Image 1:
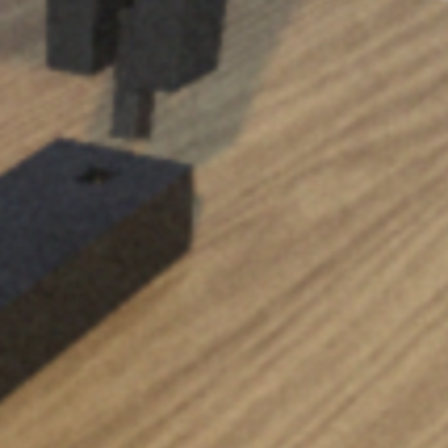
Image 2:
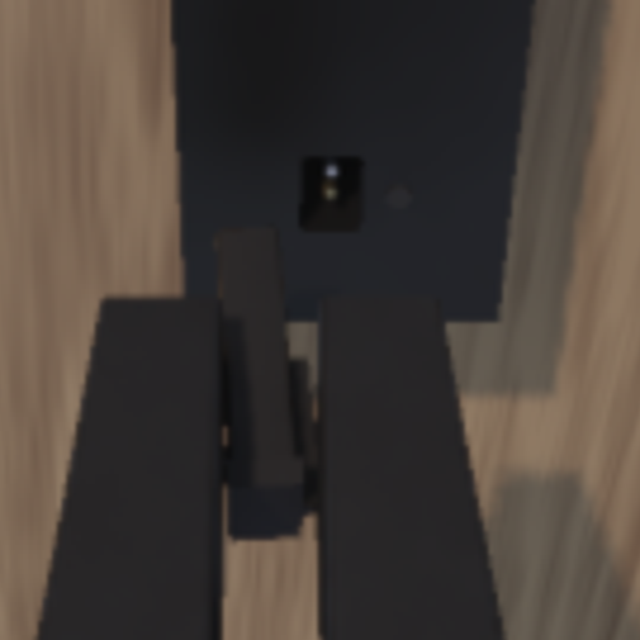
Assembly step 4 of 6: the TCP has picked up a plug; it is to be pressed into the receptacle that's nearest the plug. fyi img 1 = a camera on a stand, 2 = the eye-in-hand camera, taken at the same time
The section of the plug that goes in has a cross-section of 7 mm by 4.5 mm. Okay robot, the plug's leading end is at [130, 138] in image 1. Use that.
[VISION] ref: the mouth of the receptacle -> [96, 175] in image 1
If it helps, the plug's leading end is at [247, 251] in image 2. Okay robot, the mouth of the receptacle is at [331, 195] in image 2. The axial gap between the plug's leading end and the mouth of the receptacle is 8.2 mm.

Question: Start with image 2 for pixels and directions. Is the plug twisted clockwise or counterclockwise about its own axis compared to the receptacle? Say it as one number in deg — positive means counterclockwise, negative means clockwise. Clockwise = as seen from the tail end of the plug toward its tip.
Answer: 0

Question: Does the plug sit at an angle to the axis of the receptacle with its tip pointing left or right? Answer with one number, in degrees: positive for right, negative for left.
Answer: -3

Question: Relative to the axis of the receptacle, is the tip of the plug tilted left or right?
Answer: Left

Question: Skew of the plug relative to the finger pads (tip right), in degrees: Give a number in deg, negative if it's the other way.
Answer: -4

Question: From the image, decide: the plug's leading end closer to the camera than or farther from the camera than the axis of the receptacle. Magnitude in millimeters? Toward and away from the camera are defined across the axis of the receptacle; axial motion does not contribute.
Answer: Closer, 1.3 mm

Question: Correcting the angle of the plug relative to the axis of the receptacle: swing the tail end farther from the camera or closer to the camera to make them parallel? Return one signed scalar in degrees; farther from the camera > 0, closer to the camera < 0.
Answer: -17

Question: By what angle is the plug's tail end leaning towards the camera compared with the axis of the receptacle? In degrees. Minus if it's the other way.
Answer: -17

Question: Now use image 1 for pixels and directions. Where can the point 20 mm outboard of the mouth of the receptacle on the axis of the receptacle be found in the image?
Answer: [100, 60]

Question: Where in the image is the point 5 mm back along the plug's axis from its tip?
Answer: [133, 107]

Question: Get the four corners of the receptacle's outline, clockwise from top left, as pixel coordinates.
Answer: [73, 180], [93, 166], [119, 171], [99, 185]

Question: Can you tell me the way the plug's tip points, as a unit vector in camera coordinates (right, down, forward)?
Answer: [-0.10, 0.99, 0.06]

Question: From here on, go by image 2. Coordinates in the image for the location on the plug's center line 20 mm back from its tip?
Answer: [264, 501]

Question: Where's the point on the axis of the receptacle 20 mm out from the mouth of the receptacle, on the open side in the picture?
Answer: [338, 375]

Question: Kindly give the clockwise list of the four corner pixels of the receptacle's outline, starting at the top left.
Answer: [300, 156], [364, 156], [361, 231], [299, 231]

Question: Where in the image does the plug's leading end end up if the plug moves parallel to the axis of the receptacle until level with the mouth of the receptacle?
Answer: [248, 182]

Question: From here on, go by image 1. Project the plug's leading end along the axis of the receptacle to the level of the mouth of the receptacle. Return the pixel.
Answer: [128, 185]

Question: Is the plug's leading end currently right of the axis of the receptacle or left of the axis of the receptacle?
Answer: Right

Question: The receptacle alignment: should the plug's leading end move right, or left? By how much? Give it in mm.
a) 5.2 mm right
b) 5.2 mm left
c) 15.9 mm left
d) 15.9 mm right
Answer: b
